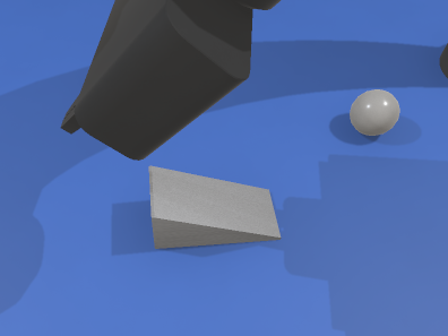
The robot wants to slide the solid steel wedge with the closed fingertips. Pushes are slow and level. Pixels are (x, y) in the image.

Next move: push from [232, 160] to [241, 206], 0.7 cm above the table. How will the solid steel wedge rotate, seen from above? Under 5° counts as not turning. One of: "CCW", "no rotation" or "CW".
CW
